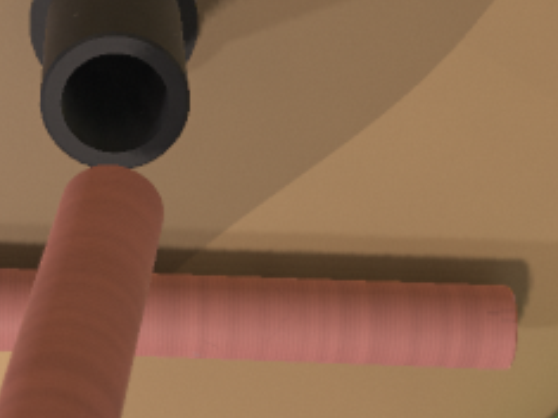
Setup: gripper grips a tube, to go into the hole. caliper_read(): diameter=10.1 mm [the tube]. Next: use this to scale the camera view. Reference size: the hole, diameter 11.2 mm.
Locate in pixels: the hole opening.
(114, 103)

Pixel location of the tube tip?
(112, 210)

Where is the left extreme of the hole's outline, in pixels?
(61, 104)

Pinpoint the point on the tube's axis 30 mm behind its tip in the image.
(63, 394)

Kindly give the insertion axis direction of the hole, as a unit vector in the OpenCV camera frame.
[0.06, -0.39, 0.92]

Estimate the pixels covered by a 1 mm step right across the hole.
9.7

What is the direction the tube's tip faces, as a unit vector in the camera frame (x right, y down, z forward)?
[0.20, -0.46, 0.86]

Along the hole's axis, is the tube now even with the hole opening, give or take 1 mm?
no

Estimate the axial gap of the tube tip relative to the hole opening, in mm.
14.5 mm

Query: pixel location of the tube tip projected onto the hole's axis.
(115, 160)

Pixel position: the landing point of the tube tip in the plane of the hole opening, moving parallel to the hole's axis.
(111, 150)

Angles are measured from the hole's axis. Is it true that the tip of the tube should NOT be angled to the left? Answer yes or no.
no

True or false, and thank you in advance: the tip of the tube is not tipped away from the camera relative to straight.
True

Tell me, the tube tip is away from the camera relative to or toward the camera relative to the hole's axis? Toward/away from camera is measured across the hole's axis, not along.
away

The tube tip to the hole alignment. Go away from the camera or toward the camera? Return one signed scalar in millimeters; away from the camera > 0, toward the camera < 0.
-5.3

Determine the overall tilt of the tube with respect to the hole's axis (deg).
9.5 degrees
